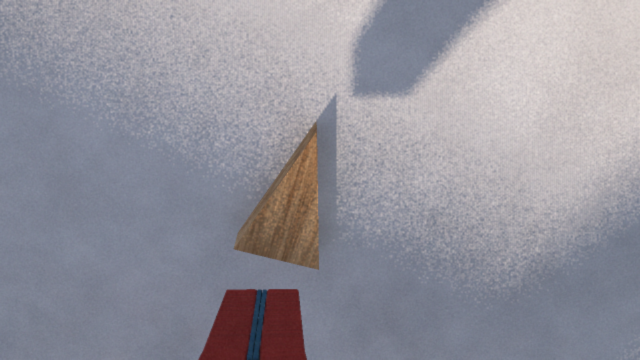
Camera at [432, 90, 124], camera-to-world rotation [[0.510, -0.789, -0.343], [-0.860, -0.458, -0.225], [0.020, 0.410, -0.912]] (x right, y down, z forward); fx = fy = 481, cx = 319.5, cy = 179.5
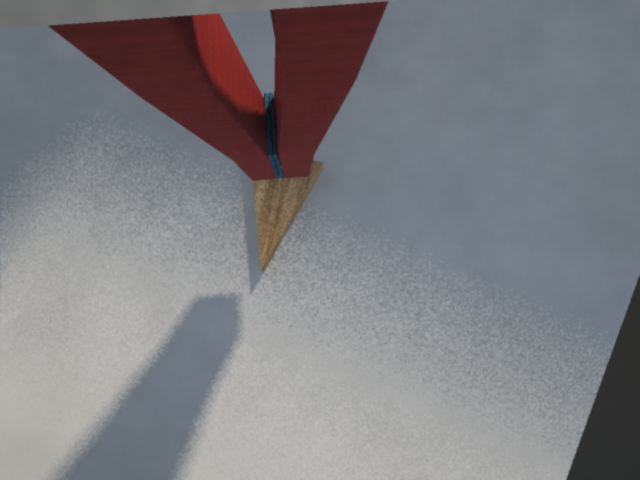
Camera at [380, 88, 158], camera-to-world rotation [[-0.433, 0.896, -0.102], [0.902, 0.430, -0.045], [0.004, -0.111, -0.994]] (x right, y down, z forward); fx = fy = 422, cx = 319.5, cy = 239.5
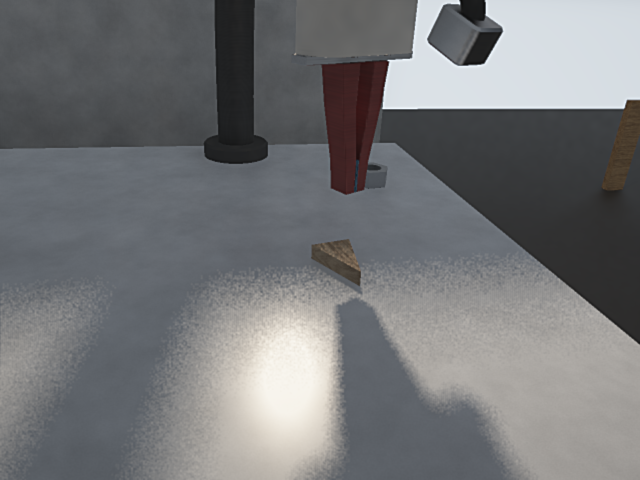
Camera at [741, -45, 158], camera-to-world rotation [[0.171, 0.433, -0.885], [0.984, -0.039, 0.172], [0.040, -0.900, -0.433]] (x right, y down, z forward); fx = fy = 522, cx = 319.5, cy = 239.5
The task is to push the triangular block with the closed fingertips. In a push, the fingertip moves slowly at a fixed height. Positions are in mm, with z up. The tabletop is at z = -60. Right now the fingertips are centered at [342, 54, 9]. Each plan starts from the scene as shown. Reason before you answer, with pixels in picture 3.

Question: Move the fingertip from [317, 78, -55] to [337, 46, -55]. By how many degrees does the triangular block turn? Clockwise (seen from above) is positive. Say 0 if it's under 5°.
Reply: Center of mass: [339, 258]
Path: [362, 243] to [332, 254]
Looking along the push, its line passes 11 mm right of the center of mass.
Pushing on the right turns it counterclockwise.
Answer: -43

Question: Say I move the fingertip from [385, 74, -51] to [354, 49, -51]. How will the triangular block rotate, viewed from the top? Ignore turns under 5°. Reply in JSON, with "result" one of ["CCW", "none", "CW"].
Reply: Center of mass: [339, 258]
Path: [378, 275] to [340, 259]
Looking along the push, its line passes 6 mm left of the center of mass.
Pushing on the left turns it clockwise.
Answer: {"result": "CW"}
